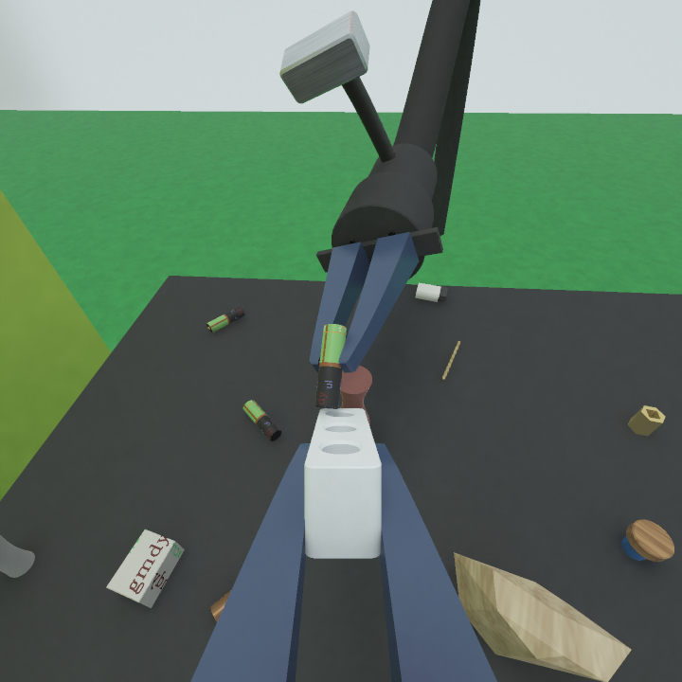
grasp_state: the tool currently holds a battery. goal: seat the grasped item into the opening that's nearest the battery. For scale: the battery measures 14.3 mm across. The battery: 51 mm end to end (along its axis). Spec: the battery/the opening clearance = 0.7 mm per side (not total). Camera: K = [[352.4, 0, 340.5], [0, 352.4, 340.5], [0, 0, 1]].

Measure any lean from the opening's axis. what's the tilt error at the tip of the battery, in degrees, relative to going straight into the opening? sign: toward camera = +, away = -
+15°
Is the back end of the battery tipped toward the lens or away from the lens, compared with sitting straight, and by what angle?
Away from the lens, 15°
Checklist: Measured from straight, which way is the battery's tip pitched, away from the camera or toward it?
The tip is pitched 15° toward the camera.
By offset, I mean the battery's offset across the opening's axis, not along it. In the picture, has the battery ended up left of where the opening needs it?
Yes
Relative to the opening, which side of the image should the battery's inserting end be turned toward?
Right
